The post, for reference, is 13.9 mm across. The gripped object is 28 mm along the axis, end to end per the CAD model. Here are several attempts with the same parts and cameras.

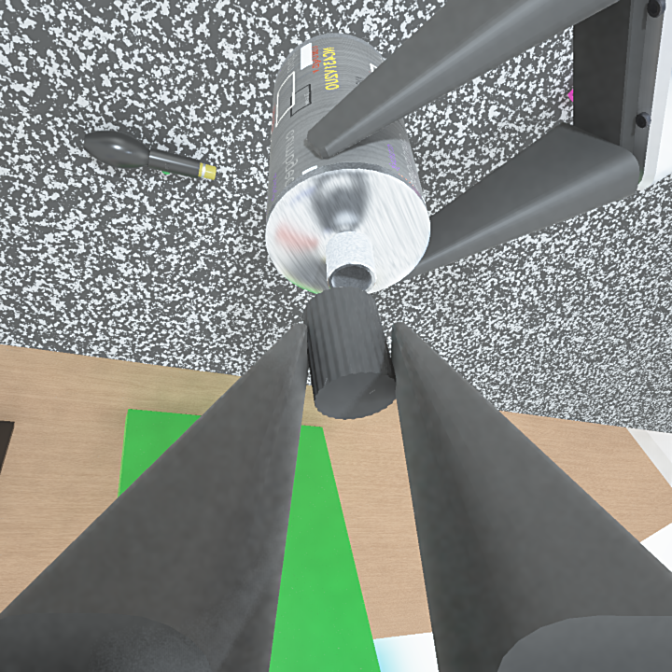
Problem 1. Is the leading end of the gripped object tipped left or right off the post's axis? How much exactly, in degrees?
5.7° left

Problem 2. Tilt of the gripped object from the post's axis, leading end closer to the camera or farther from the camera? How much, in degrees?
0.8° farther

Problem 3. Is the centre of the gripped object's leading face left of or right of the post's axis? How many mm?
4.2 mm left

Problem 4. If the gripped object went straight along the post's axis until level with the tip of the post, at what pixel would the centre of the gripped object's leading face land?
(337, 289)

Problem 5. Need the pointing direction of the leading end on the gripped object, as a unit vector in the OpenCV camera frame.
[-0.15, -0.76, 0.63]

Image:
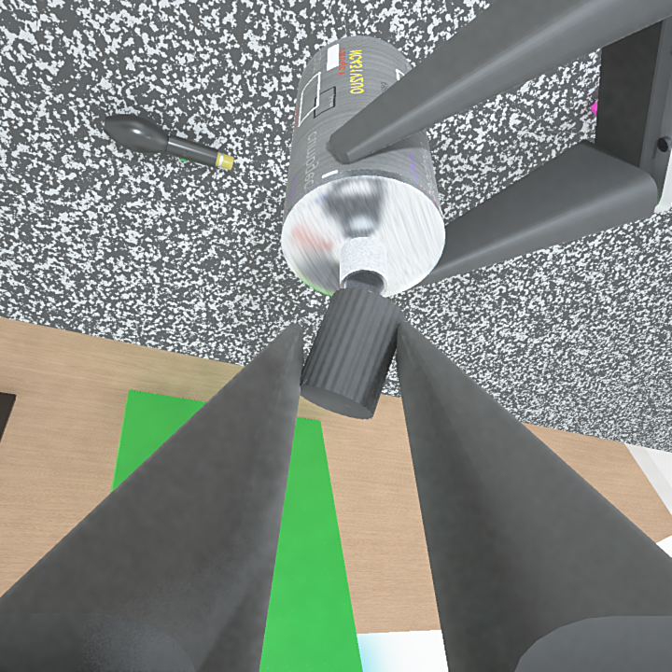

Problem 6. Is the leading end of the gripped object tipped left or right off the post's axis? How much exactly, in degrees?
20.6° right

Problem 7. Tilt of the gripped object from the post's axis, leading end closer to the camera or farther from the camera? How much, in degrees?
14.0° closer

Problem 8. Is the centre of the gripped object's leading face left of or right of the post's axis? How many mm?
1.0 mm right

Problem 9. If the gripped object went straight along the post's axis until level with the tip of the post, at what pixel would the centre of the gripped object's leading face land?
(367, 282)

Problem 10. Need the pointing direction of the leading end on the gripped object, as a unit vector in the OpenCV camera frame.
[0.34, -0.87, 0.35]

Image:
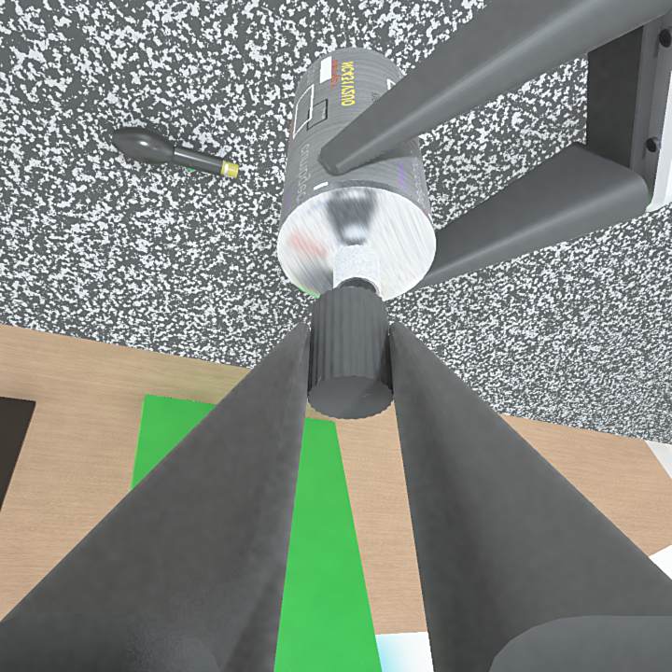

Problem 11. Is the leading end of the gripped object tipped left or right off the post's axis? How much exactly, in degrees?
0.1° left

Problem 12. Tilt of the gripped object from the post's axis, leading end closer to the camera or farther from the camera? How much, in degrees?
0.3° farther

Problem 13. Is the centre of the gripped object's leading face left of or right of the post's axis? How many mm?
2.3 mm left

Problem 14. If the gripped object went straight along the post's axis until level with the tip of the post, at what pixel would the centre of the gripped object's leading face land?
(348, 284)

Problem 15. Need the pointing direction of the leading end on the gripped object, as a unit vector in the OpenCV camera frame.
[0.01, -0.79, 0.61]

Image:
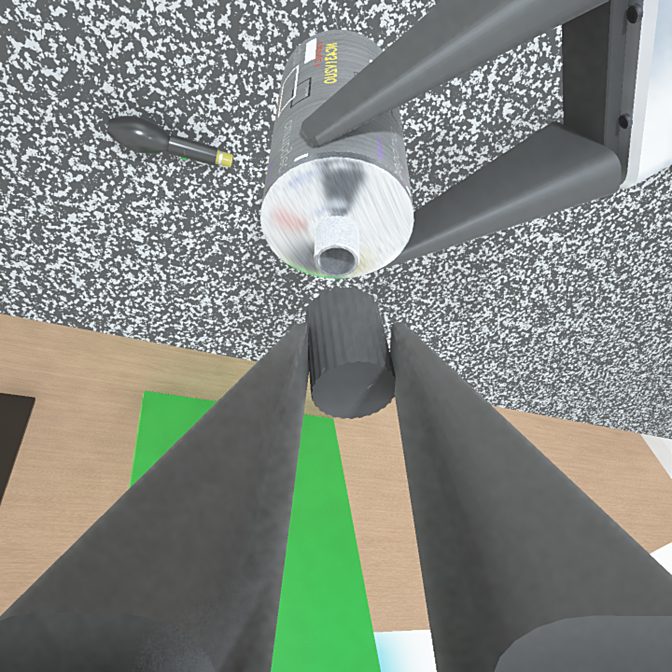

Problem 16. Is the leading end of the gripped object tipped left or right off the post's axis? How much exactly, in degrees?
6.0° left

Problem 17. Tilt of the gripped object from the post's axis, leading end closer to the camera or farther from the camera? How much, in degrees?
9.5° farther

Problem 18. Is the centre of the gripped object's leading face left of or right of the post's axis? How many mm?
1.7 mm right

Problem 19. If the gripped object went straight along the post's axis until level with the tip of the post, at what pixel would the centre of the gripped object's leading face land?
(342, 261)

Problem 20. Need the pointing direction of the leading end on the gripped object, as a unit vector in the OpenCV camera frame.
[-0.10, -0.68, 0.73]

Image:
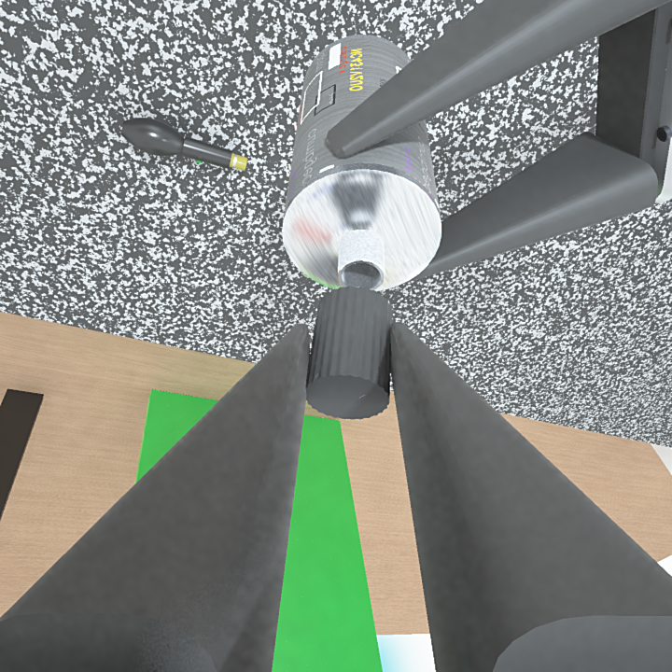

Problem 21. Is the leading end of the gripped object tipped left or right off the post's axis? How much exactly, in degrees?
3.9° right

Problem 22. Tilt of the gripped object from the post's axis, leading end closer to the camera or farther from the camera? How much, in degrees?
0.4° farther

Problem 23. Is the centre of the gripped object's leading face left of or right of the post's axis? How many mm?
1.8 mm left

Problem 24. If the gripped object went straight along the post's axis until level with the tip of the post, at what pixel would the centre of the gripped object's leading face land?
(355, 276)

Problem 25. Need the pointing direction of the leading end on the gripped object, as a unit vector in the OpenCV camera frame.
[0.10, -0.79, 0.61]
